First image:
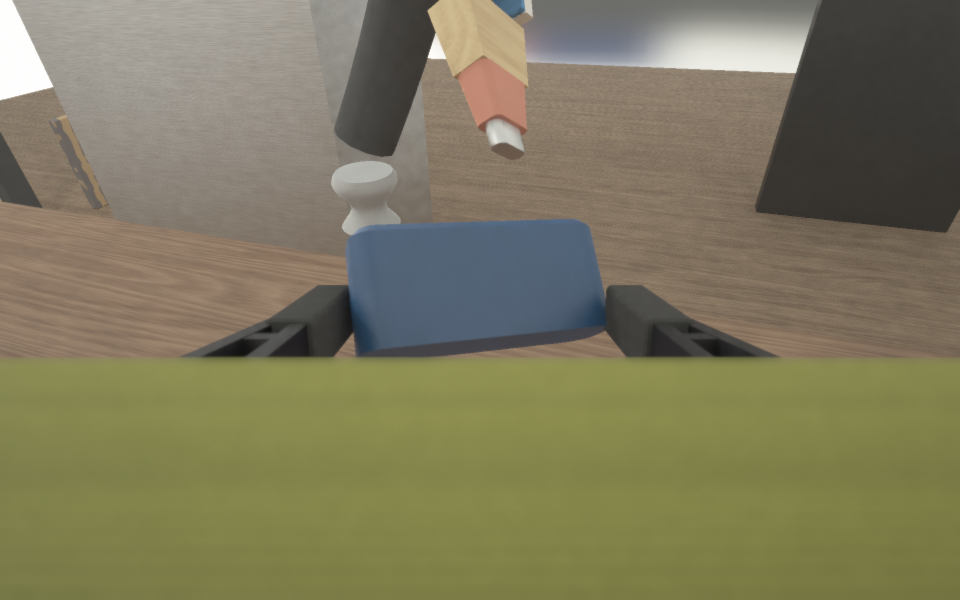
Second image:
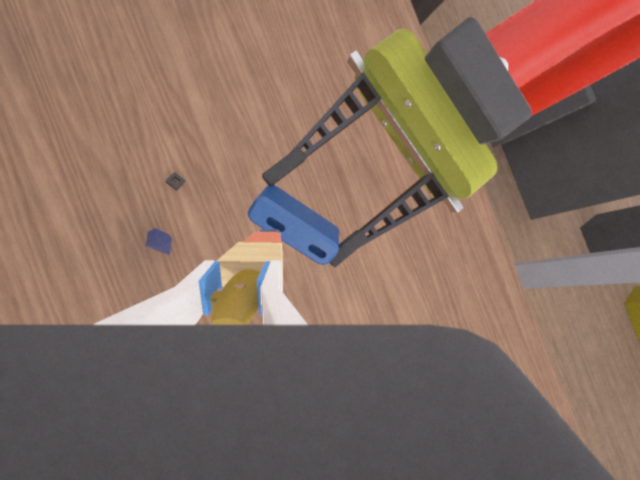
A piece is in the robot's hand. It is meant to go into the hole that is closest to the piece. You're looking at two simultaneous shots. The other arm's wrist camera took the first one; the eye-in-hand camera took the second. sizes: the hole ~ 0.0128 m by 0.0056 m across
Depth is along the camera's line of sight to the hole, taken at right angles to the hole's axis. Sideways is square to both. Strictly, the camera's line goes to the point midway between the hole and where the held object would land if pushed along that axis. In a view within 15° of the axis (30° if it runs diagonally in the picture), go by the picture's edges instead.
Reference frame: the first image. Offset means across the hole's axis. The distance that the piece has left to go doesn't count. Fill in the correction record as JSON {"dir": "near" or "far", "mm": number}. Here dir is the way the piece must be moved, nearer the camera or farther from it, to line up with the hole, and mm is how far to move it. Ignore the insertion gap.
{"dir": "far", "mm": 3.3}
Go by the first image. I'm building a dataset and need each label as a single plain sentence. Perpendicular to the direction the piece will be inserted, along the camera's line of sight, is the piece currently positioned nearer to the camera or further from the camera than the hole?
It is positioned nearer to the camera.
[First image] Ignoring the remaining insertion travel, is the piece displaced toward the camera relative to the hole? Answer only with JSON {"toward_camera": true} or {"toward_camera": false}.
{"toward_camera": true}
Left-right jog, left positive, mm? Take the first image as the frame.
2.6 mm
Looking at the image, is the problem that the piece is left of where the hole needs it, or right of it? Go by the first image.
It's right of it.
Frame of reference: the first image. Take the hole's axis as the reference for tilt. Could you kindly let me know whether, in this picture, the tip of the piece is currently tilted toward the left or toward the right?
The tip is tilted toward the right.
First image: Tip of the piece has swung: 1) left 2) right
2
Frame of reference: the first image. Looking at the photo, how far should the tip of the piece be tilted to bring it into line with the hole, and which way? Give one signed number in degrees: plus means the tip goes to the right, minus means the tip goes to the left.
-2°
